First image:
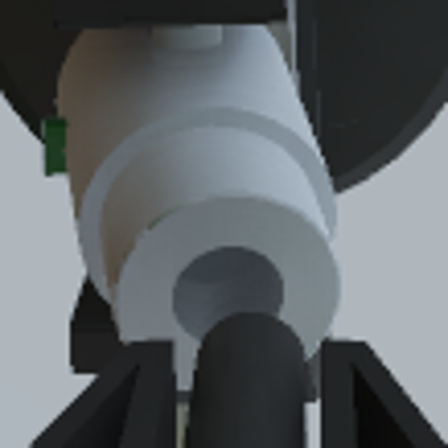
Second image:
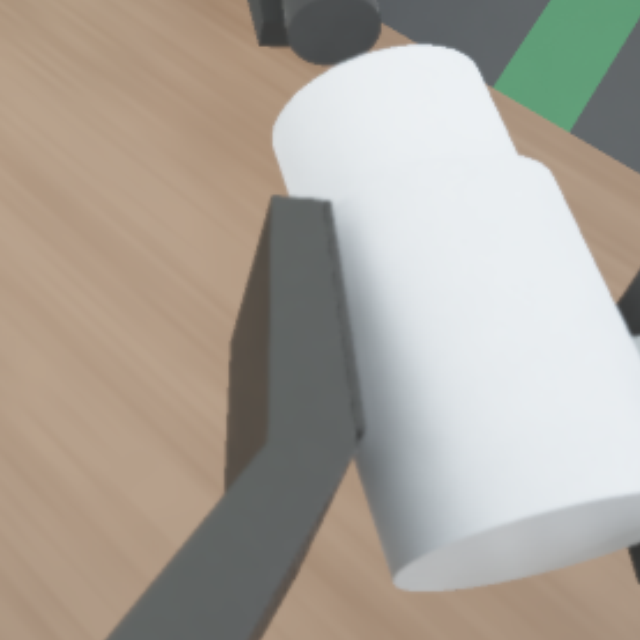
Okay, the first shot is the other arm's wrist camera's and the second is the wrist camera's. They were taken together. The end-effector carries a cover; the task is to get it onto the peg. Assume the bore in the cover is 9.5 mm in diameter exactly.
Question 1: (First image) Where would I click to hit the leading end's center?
(228, 296)
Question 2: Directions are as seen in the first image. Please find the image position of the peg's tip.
(251, 364)
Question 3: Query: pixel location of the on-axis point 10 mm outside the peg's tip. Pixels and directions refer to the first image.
(254, 326)
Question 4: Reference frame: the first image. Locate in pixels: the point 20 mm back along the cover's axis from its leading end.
(198, 188)
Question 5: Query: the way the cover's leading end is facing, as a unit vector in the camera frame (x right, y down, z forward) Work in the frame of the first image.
[0.17, 0.41, -0.89]
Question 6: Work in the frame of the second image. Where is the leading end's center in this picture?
(373, 110)
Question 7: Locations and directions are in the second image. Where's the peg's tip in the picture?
(334, 31)
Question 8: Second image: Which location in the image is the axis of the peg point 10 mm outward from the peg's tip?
(346, 104)
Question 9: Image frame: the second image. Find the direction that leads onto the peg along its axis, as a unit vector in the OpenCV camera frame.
[0.04, -0.73, 0.68]
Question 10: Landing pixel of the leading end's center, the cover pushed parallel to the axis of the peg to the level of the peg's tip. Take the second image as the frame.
(361, 49)
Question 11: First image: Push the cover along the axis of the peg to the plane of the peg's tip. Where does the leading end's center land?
(224, 327)
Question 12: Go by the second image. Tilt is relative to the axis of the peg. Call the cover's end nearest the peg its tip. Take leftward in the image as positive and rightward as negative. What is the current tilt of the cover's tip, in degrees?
9°
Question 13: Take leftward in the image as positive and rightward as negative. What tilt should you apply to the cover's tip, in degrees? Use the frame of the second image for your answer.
-9°
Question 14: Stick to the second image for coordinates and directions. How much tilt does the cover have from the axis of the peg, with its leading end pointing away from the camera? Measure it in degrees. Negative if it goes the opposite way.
-14
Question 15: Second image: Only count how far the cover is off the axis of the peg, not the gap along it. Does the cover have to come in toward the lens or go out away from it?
in
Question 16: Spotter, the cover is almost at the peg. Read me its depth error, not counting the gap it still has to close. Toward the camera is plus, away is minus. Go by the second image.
-3.0 mm
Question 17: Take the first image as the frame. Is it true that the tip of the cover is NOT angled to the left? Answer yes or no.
yes
